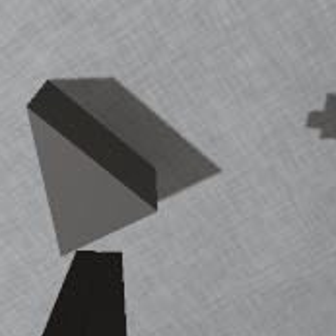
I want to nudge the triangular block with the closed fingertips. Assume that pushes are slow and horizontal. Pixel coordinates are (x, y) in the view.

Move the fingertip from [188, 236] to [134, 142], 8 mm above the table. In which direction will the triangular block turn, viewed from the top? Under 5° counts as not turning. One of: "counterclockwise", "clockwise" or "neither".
counterclockwise
